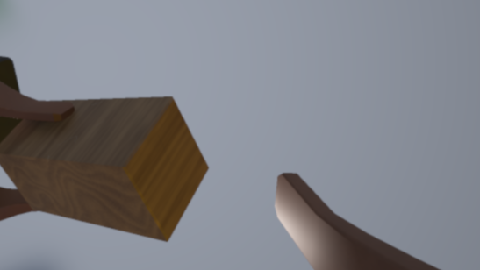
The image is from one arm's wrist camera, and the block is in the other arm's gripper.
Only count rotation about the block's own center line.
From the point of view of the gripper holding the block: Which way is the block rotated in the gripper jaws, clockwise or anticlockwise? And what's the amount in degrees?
clockwise, 17 degrees
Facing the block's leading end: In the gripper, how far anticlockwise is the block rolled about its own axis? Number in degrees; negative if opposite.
17
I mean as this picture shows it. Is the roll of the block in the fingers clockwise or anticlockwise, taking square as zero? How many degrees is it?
anticlockwise, 17 degrees
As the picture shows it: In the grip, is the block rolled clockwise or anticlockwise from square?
anticlockwise
